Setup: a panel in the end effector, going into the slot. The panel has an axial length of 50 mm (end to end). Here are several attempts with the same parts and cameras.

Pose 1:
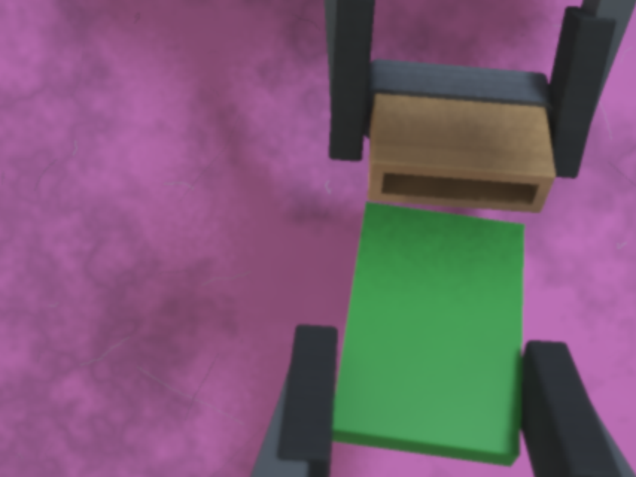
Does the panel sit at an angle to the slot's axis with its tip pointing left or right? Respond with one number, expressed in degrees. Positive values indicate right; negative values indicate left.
+6

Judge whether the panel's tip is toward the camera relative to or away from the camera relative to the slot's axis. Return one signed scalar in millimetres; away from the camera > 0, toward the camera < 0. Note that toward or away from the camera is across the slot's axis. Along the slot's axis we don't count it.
+0.2

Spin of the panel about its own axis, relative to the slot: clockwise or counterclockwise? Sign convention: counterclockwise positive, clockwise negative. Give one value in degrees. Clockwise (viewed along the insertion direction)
0

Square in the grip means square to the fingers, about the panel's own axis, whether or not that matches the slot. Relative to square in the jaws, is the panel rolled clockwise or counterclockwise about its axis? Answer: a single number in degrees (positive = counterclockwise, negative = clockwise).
0

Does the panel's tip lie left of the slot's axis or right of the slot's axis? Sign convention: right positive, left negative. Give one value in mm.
-3.7

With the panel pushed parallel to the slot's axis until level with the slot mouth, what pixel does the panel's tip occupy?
[441, 190]

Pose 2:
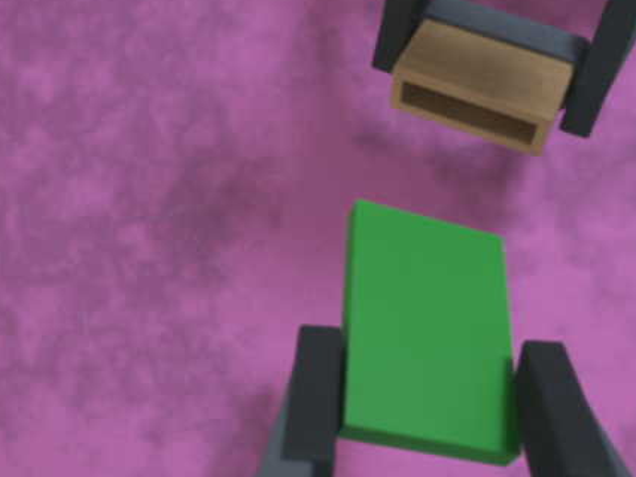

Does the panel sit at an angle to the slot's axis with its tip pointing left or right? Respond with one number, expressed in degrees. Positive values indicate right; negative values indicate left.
-21

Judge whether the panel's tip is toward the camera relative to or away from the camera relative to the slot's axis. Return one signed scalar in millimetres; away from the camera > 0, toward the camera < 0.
+2.0

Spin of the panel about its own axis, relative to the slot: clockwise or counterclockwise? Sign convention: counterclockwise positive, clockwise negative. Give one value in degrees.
-15

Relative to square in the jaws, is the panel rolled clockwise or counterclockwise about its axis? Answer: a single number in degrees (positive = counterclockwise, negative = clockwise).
-15

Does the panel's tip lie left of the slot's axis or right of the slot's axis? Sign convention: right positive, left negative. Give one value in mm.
+3.3

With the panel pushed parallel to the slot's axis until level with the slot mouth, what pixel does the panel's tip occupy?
[476, 125]

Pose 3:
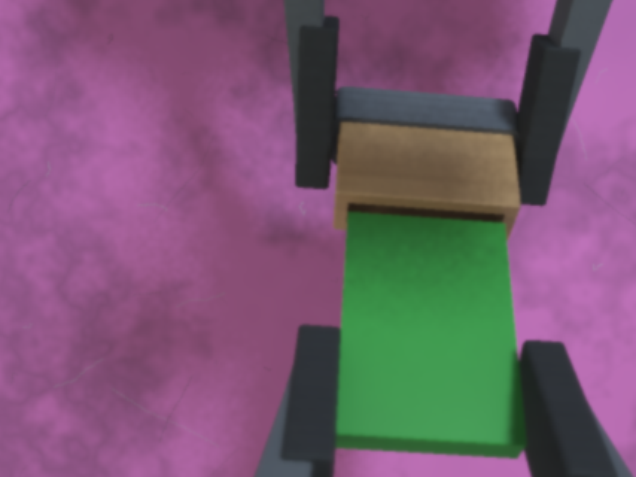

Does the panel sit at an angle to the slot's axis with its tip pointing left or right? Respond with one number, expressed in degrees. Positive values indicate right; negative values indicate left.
0

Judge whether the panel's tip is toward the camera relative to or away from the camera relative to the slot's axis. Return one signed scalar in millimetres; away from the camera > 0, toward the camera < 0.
0.0

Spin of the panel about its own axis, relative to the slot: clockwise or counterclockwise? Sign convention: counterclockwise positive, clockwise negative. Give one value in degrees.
0

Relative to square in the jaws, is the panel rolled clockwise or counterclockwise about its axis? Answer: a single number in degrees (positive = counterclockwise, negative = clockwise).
0

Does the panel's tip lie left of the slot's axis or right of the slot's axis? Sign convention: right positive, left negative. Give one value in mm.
0.0

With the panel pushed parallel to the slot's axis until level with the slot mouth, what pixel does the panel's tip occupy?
[424, 218]

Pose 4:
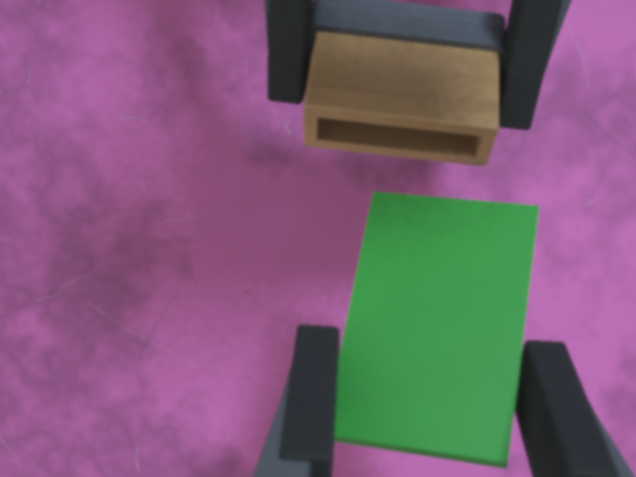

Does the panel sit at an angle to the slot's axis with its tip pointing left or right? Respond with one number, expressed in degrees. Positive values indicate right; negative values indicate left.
+6

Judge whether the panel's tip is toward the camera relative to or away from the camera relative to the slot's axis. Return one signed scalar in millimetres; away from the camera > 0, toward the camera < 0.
+5.5

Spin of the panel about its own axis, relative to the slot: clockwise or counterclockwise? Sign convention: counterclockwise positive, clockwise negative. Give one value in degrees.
+12

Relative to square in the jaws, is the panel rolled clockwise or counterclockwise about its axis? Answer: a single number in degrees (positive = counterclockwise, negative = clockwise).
+13

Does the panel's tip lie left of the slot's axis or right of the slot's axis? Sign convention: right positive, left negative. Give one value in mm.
+12.2

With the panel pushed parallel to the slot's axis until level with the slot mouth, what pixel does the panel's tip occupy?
[456, 159]

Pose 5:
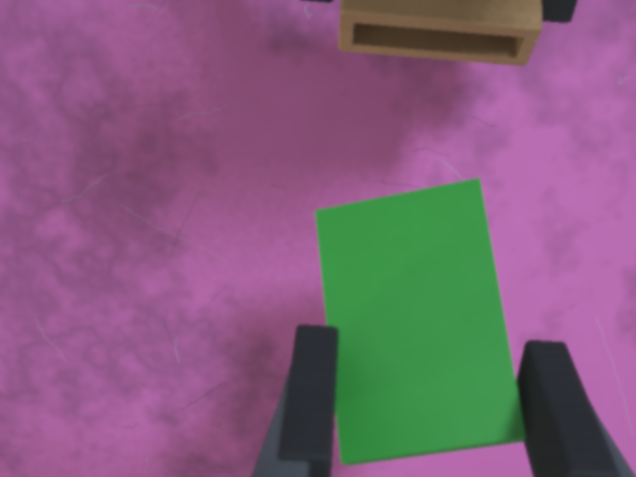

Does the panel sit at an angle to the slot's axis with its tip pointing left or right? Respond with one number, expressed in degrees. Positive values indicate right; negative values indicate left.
-10

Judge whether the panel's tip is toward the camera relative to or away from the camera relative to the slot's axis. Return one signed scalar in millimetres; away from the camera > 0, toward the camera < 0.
+9.9

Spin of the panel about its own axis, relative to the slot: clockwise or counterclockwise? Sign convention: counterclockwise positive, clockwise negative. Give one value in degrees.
+15

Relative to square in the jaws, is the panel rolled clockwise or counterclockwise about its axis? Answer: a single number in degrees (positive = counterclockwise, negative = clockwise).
+15

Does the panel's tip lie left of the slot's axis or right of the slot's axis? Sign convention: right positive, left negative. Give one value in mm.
-6.5

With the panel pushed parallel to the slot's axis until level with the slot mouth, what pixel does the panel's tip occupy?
[403, 71]

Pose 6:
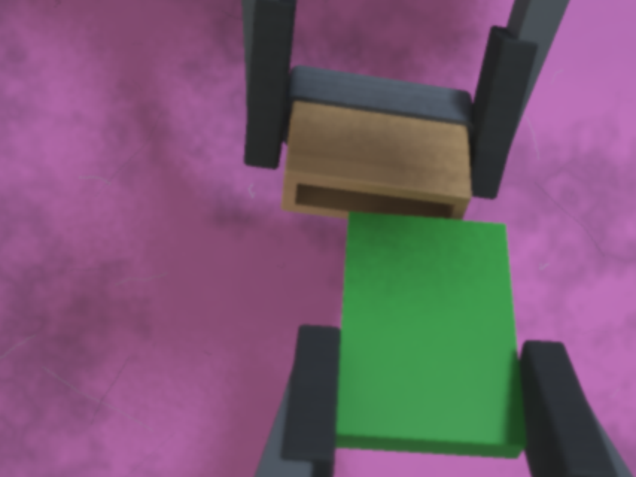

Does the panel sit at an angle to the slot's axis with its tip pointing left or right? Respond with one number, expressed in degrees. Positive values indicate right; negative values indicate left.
0

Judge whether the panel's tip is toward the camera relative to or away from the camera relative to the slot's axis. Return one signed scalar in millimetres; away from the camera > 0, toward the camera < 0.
+3.8

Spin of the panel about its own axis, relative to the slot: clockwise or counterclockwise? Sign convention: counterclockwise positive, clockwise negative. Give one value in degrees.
+5

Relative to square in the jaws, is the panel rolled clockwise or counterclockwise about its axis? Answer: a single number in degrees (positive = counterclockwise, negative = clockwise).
0

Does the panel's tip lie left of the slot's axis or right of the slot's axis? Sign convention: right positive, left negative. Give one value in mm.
+10.7

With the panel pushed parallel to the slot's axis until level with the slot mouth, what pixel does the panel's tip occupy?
[425, 216]

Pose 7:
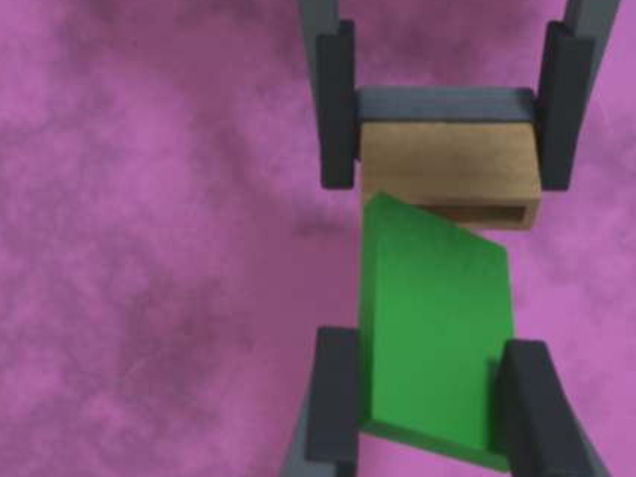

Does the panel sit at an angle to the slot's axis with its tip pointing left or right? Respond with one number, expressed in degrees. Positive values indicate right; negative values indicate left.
+1

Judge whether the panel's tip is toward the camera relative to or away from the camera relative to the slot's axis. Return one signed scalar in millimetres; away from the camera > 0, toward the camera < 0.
-3.0

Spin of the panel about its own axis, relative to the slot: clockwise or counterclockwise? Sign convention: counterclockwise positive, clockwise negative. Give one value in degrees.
-31

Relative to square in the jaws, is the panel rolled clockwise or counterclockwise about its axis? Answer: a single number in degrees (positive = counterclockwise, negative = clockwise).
-27

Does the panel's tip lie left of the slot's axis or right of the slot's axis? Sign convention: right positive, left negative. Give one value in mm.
-2.5

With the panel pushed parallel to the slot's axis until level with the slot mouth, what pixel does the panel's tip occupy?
[436, 206]

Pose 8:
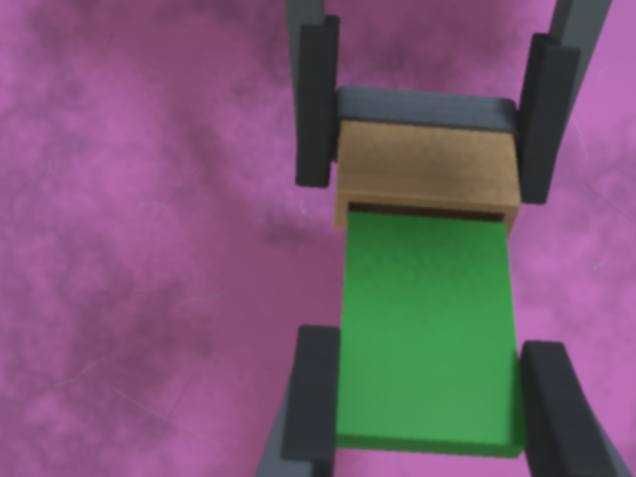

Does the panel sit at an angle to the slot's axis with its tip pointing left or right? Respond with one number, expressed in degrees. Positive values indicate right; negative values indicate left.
0

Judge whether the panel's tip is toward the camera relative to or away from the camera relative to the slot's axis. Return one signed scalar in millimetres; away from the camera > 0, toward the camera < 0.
0.0

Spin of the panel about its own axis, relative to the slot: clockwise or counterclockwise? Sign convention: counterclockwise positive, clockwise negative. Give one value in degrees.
0

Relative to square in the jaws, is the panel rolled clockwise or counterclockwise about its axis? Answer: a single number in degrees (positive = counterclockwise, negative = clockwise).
0

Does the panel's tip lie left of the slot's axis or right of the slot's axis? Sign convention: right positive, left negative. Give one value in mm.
0.0

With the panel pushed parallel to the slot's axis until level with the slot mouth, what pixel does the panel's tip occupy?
[425, 217]
